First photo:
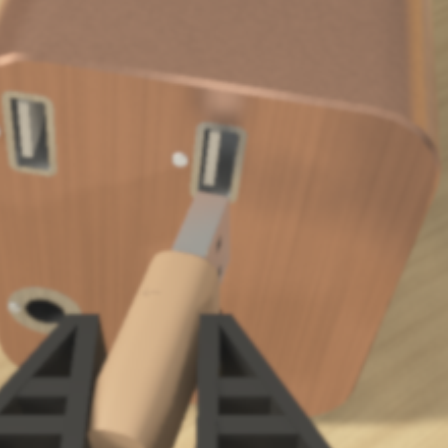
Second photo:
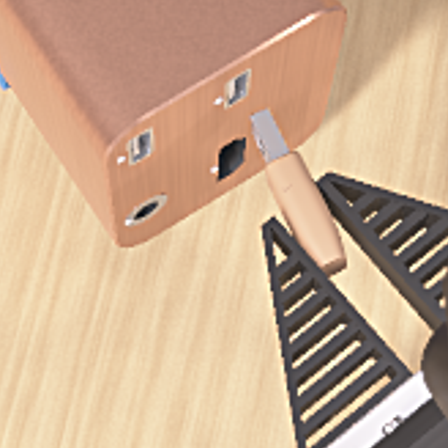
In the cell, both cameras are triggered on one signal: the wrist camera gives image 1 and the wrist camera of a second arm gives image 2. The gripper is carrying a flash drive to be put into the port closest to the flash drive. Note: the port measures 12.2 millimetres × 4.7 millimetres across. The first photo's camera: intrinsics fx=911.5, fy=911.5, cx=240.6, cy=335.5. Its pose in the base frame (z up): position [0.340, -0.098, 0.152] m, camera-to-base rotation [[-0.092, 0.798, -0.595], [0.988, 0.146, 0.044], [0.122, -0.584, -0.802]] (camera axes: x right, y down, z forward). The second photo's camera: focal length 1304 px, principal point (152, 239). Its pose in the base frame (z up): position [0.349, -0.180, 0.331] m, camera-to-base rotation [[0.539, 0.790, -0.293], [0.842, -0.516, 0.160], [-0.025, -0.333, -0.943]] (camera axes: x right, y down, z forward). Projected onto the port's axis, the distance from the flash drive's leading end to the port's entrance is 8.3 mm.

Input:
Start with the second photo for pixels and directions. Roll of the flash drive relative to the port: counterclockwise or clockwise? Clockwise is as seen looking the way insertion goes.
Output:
counterclockwise

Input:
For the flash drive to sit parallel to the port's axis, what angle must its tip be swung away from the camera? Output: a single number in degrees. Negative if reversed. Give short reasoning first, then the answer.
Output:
If it were straight, the flash drive would be seen about 72° from end-on
It's seen about 68° from end-on
Its tail end leans 72 - 68 = 4° closer to the camera, so its tip points farther from the camera
Answer: -4

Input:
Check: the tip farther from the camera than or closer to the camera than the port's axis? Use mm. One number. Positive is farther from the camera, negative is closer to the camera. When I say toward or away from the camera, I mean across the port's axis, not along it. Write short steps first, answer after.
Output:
The second photo: tip at (260, 121), port at (237, 88)
The first photo: tip at (214, 226), port at (217, 164)
Let g be the gap along the axis, d the offset away from the second photo's camera, and s the offset to the right in the second photo
s ≈ -0.2 mm
In the second photo it looks 9.0 mm out along the axis: 0.94 g + 0.35 d = 9.0
In the first photo it looks 8.2 mm out along the axis: 0.68 g + 0.7 d - 0.22 s = 8.2
Solving: g = 8.2 mm, d = 3.7 mm
Answer: 3.7

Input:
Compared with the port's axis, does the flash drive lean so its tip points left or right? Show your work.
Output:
Tip at (260, 121)
30 mm back along its center line: (317, 237)
If it were straight, that would be at (337, 227)
The difference has a component of 22.3 px left
At about 4.62 px/mm, that's 22.3 / 4.62 = 4.8 mm
Its tail end leans asin(4.8 / 30) = 9° that way, so its tip points right
Answer: right

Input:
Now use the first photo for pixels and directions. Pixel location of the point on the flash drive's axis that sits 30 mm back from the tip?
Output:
(141, 403)

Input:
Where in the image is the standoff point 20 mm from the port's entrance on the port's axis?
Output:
(200, 275)

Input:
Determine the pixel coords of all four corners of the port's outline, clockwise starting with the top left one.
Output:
(204, 127), (240, 133), (229, 198), (196, 193)

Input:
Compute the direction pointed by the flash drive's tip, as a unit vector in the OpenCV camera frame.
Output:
[0.26, -0.75, 0.61]

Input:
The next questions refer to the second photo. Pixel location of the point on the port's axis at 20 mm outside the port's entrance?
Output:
(288, 158)

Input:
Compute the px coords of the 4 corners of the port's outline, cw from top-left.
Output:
(229, 81), (247, 71), (245, 95), (227, 105)

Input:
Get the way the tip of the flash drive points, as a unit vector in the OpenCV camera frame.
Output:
[-0.38, -0.86, 0.33]

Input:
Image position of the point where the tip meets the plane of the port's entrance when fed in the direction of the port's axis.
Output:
(239, 93)

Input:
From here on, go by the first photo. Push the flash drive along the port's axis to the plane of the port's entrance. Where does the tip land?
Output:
(220, 183)
